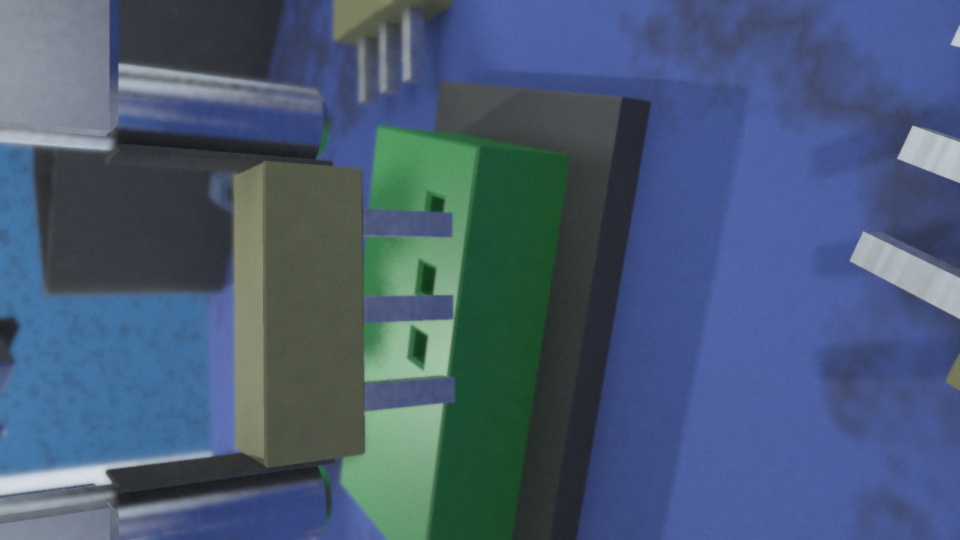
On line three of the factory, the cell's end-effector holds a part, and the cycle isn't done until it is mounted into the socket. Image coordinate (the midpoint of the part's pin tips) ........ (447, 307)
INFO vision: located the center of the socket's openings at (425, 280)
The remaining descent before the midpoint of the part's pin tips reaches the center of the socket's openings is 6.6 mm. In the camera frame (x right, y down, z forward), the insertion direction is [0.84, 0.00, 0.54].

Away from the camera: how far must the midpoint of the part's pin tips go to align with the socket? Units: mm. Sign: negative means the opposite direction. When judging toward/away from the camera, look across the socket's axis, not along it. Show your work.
Leading end at (447, 307), socket at (425, 280)
Gap along the axis ≈ 6.6 mm
Pushed straight in, it lands at (484, 305)
Its miss has a component of 58.5 px closer to the camera
Scale that way ≈ 3.17 px/mm
Offset = 58.5 / 3.17 = 18.5 mm
Answer: 18.5

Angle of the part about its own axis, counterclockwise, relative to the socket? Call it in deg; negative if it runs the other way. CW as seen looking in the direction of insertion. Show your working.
Across its leading end, its midline runs from (446, 213) to (448, 400)
Matched to the socket, that would run from (458, 215) to (436, 394)
So it's rolled about 15° counterclockwise
Answer: 15

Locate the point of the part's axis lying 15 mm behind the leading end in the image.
(352, 309)

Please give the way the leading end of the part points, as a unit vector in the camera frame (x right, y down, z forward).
[0.84, 0.00, 0.54]

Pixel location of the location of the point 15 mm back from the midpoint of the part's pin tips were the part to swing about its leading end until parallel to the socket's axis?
(352, 309)

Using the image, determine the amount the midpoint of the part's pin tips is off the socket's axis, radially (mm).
19.0
